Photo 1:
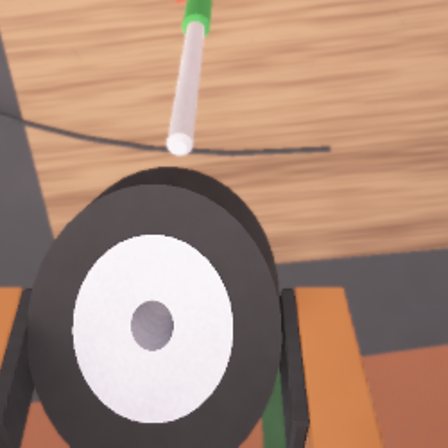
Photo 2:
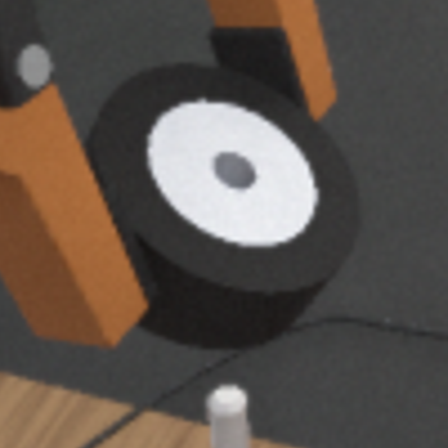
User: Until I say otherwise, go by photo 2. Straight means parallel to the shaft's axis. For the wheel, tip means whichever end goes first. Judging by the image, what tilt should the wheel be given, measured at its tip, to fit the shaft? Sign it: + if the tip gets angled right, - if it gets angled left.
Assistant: 25.2°
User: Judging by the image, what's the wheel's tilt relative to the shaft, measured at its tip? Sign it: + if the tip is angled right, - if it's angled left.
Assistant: -25.2°
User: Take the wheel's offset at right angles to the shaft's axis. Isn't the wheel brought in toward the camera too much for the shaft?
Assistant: No
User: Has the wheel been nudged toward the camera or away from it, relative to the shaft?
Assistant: Away from it
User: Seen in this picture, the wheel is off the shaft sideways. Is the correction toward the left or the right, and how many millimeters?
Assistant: Toward the right, 3 mm
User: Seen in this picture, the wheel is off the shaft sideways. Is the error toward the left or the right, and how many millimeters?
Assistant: Toward the left, 3 mm
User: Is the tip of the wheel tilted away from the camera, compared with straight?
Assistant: Yes
